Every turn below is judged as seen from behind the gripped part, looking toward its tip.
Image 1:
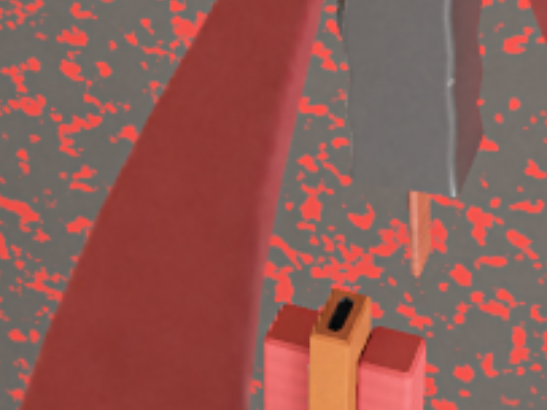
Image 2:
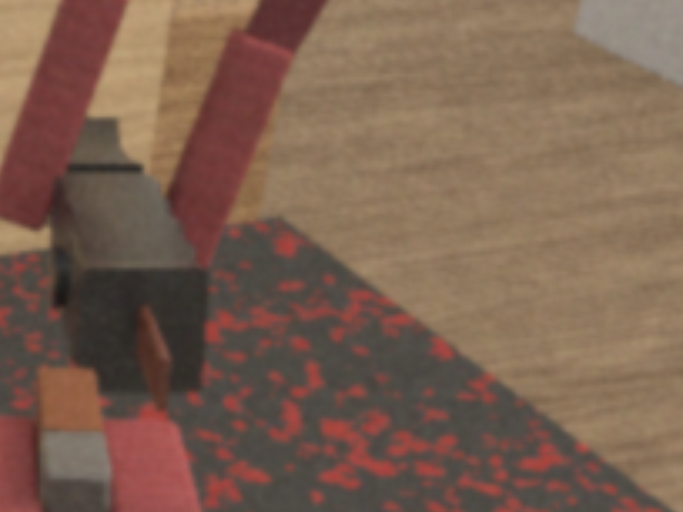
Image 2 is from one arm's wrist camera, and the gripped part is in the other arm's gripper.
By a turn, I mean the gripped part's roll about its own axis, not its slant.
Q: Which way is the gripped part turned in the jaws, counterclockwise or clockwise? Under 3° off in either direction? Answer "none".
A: clockwise
